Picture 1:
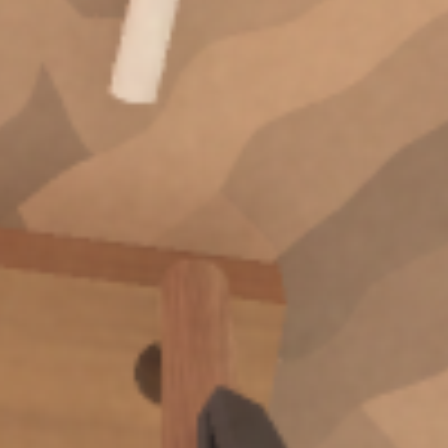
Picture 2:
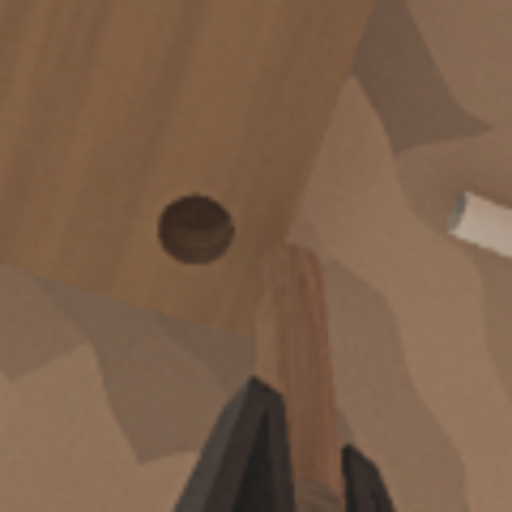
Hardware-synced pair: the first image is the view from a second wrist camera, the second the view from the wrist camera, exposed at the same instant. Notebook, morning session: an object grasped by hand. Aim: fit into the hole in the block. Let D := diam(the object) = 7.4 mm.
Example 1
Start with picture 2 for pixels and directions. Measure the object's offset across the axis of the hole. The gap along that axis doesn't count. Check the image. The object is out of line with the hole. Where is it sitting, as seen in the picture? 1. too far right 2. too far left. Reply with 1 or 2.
1

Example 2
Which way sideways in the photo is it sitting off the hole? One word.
right

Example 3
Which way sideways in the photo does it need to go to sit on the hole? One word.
left

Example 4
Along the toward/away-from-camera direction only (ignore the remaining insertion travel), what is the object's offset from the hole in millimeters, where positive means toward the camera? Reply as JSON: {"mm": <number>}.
{"mm": -4}
